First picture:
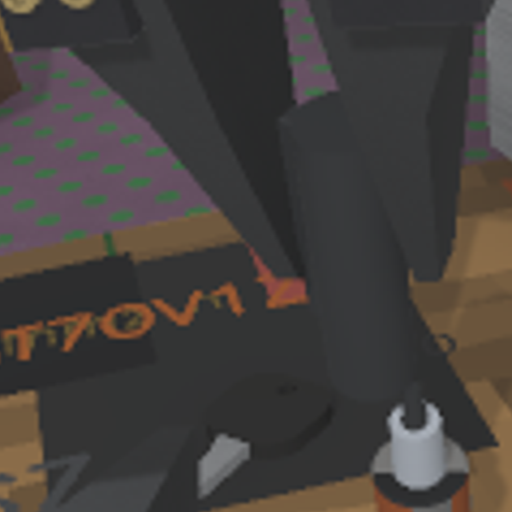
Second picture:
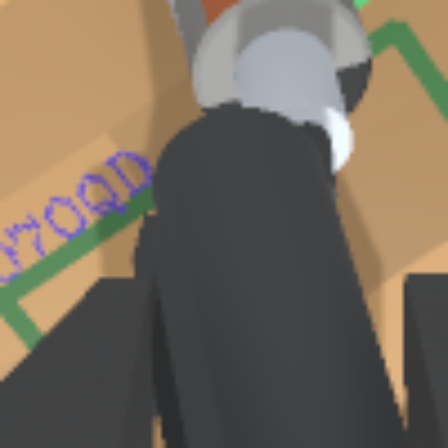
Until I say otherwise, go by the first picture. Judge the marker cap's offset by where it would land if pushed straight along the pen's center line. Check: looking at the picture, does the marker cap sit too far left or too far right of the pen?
Too far left

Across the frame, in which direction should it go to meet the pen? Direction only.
right

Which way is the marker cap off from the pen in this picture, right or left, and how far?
Left, 5.5 mm

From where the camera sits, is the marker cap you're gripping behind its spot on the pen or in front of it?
Behind

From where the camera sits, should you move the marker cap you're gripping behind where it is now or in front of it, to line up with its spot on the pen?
In front

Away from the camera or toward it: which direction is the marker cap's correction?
Toward the camera.
